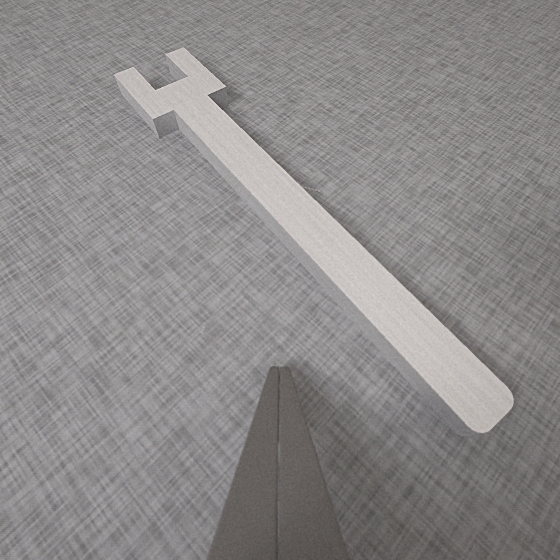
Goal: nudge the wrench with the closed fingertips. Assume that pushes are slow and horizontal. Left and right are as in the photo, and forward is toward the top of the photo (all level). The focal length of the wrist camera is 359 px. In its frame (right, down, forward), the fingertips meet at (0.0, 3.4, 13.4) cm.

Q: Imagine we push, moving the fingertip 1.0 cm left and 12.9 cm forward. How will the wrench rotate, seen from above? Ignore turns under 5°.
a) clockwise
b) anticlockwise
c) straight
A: c

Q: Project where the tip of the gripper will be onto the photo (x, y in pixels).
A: (260, 133)

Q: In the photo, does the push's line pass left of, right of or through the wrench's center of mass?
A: Through it

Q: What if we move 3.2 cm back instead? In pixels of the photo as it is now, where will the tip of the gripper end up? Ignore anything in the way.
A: (279, 469)

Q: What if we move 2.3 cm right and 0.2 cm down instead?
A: (341, 372)

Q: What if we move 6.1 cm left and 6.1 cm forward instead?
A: (145, 237)
